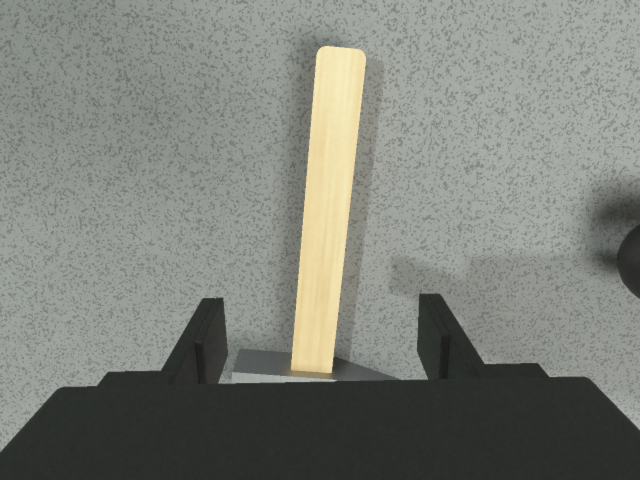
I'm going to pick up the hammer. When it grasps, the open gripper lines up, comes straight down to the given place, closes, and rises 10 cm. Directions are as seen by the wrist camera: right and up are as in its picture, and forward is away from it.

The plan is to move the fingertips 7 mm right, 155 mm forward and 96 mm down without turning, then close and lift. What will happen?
The fingers miss it, and close on air.

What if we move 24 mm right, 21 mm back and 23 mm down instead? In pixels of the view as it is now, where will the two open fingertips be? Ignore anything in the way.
(298, 426) and (520, 421)

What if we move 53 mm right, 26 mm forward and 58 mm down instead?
(382, 469) and (545, 466)

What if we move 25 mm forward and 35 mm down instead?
(239, 407) and (403, 404)

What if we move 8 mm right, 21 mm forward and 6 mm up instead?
(261, 299) and (428, 296)
